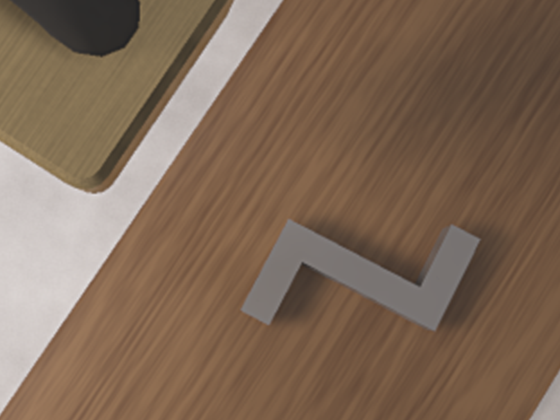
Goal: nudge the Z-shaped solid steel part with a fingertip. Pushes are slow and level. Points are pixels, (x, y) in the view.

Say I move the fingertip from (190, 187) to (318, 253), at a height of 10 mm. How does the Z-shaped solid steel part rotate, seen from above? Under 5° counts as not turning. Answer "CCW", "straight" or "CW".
straight
